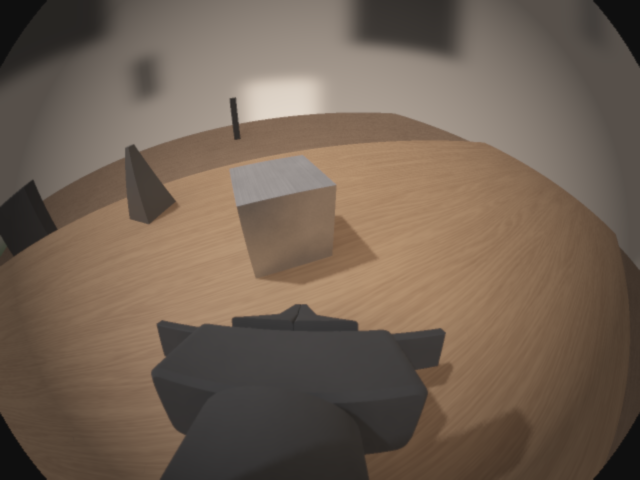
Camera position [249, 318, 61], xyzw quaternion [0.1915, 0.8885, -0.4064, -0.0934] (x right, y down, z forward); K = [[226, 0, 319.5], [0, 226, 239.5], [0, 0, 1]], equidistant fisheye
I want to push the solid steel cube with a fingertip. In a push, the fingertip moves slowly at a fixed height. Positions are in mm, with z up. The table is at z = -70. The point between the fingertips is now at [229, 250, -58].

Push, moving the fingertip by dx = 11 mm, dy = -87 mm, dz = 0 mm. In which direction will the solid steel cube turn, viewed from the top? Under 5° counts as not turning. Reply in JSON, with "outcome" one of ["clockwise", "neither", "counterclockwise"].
{"outcome": "clockwise"}

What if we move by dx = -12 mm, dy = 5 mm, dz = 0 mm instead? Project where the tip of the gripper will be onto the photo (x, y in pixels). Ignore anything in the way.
[323, 314]

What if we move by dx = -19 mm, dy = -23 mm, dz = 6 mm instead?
[315, 272]

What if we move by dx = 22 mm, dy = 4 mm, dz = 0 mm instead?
[269, 331]
